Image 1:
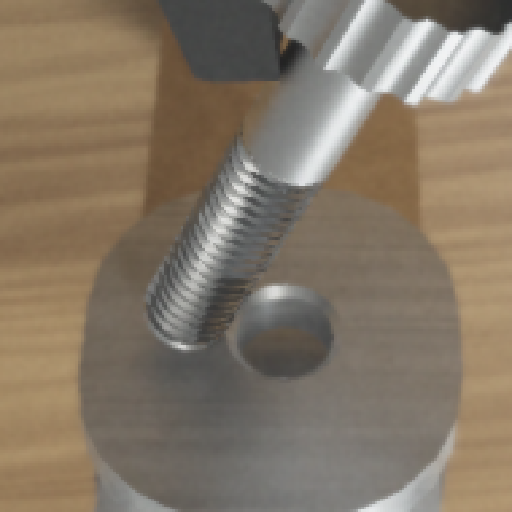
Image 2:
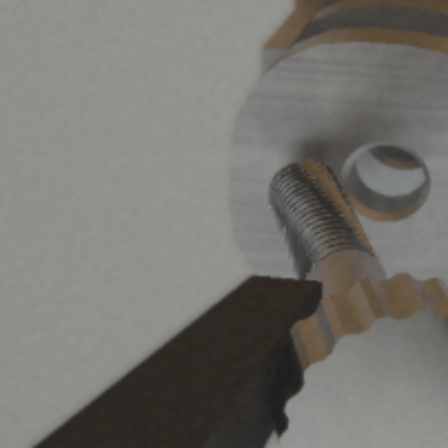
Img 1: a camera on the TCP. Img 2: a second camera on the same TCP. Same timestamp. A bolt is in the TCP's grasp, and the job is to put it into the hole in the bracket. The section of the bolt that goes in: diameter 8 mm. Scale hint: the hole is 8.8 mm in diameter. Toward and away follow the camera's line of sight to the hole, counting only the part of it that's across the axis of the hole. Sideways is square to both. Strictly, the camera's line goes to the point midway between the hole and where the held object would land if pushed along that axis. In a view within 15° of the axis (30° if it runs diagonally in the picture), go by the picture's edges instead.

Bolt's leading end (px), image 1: (183, 314)
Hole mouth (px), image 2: (385, 182)
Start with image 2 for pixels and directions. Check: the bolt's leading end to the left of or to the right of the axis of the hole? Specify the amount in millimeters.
Left, 8 mm
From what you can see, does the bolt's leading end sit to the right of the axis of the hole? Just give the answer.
No
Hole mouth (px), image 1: (285, 331)
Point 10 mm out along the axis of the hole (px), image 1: (286, 265)
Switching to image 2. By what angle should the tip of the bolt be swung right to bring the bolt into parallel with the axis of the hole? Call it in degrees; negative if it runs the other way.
19.6
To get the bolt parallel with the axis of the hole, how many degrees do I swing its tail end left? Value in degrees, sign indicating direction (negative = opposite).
19.6
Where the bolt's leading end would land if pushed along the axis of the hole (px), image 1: (185, 333)
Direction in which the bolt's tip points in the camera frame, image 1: [-0.47, 0.60, 0.65]
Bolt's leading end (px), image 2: (302, 189)
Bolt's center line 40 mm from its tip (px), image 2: (381, 367)
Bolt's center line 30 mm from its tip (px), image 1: (317, 98)
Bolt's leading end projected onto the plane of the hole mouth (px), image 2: (308, 179)
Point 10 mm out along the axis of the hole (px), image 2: (371, 218)
